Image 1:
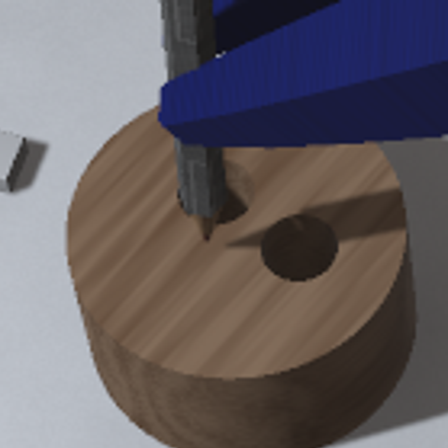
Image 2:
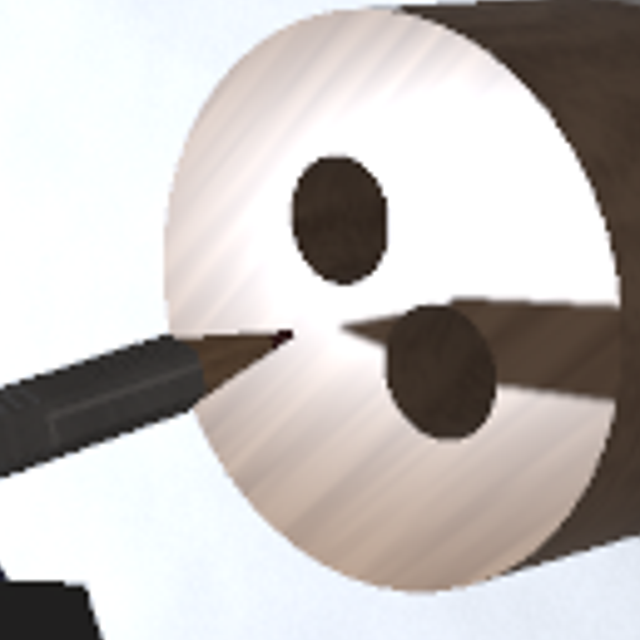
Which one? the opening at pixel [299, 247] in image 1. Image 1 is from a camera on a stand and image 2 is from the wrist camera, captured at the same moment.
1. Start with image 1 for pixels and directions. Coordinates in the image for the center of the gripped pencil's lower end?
[207, 239]
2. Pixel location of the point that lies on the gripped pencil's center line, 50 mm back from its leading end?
[193, 89]
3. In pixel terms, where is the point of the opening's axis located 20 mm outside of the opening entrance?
[288, 181]
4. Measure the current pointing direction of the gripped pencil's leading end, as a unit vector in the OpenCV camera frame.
[-0.06, 0.28, 0.96]
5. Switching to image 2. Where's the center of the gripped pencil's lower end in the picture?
[291, 334]
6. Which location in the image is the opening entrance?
[438, 372]
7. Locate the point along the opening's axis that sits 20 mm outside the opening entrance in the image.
[273, 406]
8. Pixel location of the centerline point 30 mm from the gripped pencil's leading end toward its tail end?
[54, 414]
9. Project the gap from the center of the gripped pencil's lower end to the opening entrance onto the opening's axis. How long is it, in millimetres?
3.7 mm
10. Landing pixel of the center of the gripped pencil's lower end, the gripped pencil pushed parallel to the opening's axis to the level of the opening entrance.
[318, 329]
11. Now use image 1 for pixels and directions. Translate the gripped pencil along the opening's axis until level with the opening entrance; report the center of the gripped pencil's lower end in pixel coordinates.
[209, 251]
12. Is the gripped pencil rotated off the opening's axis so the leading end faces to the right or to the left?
Left
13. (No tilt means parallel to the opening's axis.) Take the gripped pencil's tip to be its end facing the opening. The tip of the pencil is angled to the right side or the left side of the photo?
It is angled to the left side.
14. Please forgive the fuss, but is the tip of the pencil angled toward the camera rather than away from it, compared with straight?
No
